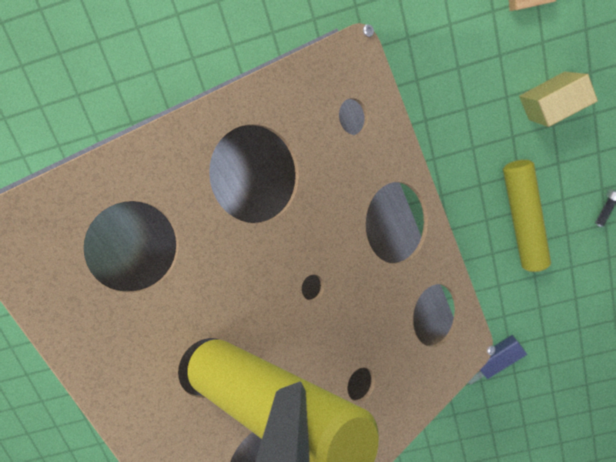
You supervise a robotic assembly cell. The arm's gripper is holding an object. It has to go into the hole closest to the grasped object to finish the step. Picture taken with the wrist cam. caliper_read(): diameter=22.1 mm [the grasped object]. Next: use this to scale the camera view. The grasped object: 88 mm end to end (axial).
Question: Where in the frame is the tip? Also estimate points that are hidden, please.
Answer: (211, 365)
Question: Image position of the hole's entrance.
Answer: (207, 367)
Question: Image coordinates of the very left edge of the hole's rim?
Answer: (177, 373)
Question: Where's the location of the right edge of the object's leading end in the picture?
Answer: (231, 361)
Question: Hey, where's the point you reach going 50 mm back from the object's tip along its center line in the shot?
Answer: (277, 405)
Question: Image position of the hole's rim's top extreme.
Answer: (207, 338)
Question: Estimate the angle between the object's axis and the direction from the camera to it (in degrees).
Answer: 30°
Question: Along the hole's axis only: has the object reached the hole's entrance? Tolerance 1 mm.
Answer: yes
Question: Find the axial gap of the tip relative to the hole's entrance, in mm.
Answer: 0.8 mm
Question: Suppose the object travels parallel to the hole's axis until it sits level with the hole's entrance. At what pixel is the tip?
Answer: (211, 365)
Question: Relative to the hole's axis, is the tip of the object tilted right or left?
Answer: left
